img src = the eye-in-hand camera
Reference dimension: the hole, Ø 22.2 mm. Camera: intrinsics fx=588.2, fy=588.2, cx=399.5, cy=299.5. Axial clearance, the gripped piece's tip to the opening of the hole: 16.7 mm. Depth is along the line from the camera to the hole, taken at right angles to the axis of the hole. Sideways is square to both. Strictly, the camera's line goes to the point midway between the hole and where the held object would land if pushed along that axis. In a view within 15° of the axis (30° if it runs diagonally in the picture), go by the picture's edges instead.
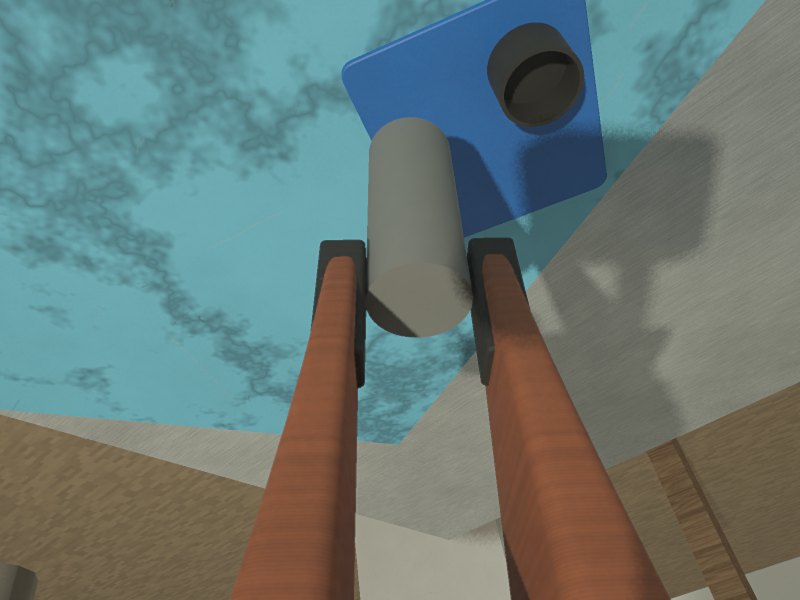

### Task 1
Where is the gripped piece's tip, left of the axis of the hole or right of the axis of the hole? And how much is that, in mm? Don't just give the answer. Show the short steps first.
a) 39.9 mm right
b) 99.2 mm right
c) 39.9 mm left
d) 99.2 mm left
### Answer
Tip at [409, 154], hole at [541, 88]
Gap along the axis ≈ 16.7 mm
Pushed straight in, it lands at [400, 121]
Its miss has a component of 142.9 px left
Scale that way ≈ 3.58 px/mm
Offset = 142.9 / 3.58 = 39.9 mm
Answer: c

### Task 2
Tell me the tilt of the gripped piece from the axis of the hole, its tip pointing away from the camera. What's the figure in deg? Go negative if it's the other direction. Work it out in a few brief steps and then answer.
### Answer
Tip at [409, 154]
50 mm back along its center line: [417, 283]
If it were straight, that would be at [445, 289]
The difference has a component of 15.0 px towards the camera
At about 3.25 px/mm, that's 15.0 / 3.25 = 4.6 mm
Its tail end leans asin(4.6 / 50) = 5° that way, so its tip points away from the camera
Answer: 5

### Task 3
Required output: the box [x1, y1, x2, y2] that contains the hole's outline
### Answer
[504, 51, 580, 123]

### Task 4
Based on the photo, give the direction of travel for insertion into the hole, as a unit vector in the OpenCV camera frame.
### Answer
[-0.14, -0.74, 0.66]

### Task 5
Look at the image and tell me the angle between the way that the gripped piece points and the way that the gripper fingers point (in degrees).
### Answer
0

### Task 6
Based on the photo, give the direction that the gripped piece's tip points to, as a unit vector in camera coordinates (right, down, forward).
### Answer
[-0.02, -0.72, 0.70]

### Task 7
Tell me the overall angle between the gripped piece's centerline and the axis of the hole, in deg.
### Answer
7
